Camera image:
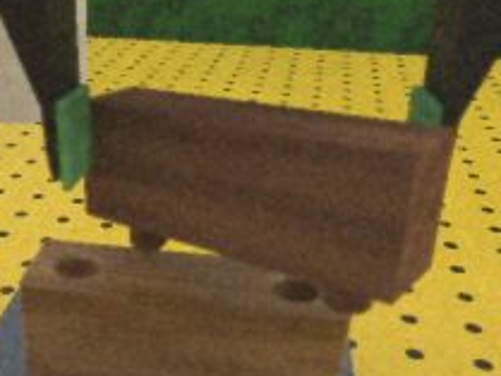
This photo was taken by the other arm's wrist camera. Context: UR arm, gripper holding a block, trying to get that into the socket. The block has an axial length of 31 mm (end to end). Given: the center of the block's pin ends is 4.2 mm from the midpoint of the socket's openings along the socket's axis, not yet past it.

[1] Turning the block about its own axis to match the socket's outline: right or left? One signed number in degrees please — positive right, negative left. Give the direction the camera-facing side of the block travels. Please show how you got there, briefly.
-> Across its bottom, its midline runs from (134, 239) to (368, 312)
Matched to the socket, that would run from (106, 264) to (379, 279)
So it's rolled about 30° left
Answer: +30

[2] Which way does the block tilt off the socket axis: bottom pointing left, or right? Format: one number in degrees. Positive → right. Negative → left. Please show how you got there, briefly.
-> Bottom at (237, 271)
30 mm back along its center line: (244, 118)
If it were straight, that would be at (252, 122)
The difference has a component of 7.8 px left
At about 5.84 px/mm, that's 7.8 / 5.84 = 1.3 mm
Its top leans asin(1.3 / 30) = 2° that way, so its bottom points right
Answer: +2

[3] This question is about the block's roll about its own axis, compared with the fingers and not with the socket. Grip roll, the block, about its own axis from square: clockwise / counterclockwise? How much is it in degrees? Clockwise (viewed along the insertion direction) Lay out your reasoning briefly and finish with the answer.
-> Across its bottom, its midline runs from (134, 239) to (368, 312)
Square in the fingers, that would run from (106, 264) to (379, 279)
So it's rolled about 30° clockwise
Answer: Clockwise, 30°

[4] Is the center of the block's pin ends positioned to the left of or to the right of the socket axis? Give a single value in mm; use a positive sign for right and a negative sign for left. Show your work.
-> Bottom at (237, 271), socket at (183, 276)
Gap along the axis ≈ 4.2 mm
Pushed straight in, it lands at (235, 289)
Its miss has a component of 53.0 px right
Scale that way ≈ 5.0 px/mm
Offset = 53.0 / 5.0 = 10.6 mm
Answer: +10.6

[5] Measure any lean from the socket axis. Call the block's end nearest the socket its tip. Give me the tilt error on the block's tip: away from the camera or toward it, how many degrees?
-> Toward the camera, 4°

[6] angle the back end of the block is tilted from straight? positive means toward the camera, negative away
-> -4°

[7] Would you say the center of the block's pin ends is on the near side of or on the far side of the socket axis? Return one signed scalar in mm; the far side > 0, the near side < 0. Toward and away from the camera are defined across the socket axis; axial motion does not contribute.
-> -3.7

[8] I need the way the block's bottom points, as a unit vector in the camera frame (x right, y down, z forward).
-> [0.04, 0.90, 0.44]

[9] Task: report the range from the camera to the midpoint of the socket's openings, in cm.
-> 13.9 cm
